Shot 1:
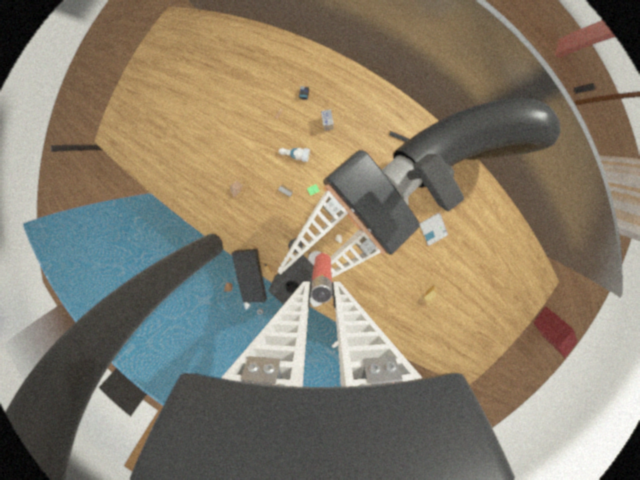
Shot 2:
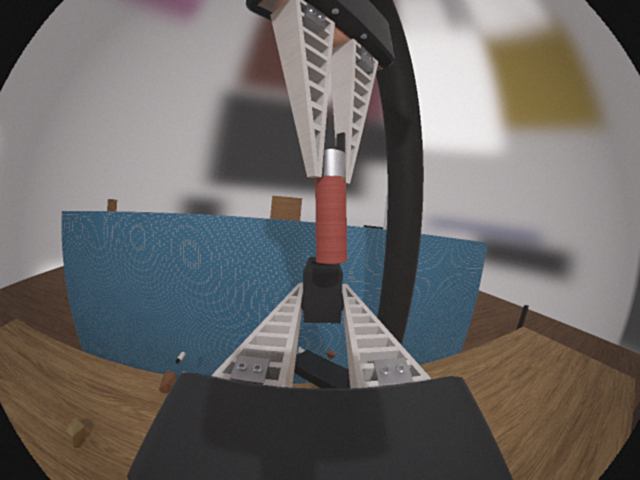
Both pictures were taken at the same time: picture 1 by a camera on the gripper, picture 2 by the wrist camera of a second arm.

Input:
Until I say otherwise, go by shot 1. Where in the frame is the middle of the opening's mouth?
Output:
(292, 287)

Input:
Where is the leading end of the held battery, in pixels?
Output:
(322, 260)

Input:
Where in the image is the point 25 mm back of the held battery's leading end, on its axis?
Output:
(322, 271)

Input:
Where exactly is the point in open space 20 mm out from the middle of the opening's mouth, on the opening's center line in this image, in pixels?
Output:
(290, 295)

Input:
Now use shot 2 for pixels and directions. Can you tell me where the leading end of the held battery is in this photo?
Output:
(331, 261)

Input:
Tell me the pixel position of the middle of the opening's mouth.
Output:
(322, 262)

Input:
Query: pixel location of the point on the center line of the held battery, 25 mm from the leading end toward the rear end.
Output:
(331, 219)

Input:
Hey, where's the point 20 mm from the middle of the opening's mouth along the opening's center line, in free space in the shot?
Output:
(323, 238)

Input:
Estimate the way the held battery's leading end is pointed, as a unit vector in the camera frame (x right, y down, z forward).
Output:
[0.01, 1.00, 0.07]

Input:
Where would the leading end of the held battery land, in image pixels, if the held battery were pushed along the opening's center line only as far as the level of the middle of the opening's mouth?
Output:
(331, 280)

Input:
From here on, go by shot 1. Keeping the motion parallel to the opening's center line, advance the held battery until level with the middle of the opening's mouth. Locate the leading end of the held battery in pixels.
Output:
(322, 256)

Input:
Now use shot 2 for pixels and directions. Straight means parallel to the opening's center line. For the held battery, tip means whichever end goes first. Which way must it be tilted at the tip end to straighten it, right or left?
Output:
left

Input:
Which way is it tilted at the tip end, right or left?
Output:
right

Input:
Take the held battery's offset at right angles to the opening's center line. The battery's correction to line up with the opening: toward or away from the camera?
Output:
Away

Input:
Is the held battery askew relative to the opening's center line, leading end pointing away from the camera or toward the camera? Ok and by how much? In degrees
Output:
3 deg toward

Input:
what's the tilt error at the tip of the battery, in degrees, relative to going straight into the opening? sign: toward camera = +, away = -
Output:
+3°

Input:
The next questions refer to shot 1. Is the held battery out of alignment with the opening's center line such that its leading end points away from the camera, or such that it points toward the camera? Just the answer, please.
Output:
Toward
